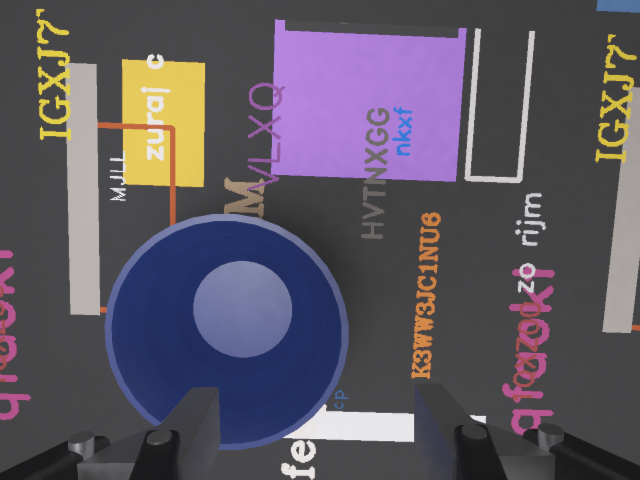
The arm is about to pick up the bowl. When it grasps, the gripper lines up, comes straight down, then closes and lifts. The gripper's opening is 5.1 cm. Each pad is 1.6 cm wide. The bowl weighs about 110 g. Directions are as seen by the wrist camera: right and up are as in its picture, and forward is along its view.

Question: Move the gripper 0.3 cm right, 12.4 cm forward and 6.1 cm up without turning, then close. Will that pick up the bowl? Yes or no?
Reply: No

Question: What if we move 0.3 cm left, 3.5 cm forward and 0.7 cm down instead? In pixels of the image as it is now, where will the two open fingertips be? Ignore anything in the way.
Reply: (235, 396) and (384, 393)

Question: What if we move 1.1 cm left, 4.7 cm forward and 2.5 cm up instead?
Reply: (218, 296) and (356, 294)

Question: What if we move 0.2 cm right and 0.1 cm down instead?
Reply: (226, 421) and (420, 418)

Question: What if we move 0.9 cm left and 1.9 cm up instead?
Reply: (185, 343) and (379, 340)
